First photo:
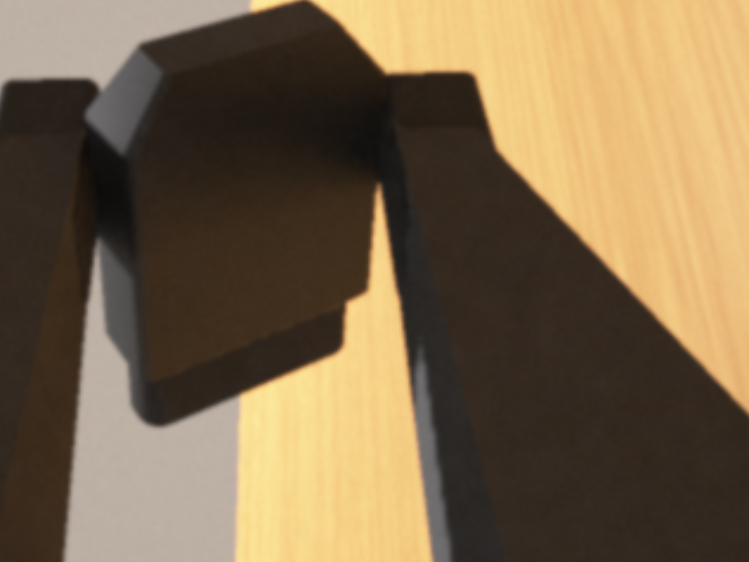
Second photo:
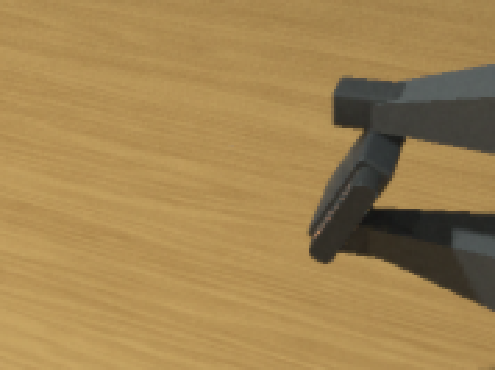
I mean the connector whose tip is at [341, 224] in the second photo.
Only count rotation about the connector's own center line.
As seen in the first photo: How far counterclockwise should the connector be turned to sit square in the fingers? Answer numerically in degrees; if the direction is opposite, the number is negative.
-30

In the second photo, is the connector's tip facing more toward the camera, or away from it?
toward
